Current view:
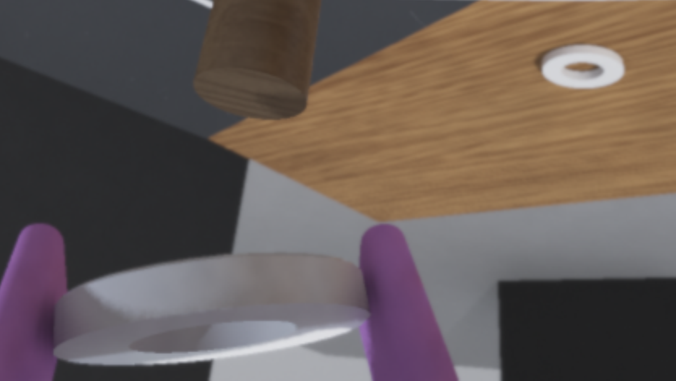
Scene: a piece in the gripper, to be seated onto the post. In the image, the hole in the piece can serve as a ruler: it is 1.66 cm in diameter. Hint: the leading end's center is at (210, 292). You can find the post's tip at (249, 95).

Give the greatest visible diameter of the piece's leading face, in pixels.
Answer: 307 px
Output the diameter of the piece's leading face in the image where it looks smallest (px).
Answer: 63 px
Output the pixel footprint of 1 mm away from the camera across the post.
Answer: 3.3
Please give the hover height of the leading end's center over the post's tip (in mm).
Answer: 23.8 mm
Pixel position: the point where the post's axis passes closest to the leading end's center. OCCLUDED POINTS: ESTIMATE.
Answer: (210, 300)
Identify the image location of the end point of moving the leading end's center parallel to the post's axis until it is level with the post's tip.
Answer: (250, 79)
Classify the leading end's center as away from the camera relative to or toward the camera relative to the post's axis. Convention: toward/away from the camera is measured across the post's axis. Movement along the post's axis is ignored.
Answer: Toward
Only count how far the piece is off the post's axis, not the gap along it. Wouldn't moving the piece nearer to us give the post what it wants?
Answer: No
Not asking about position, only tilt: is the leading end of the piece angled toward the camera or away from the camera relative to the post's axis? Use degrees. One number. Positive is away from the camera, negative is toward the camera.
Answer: 2
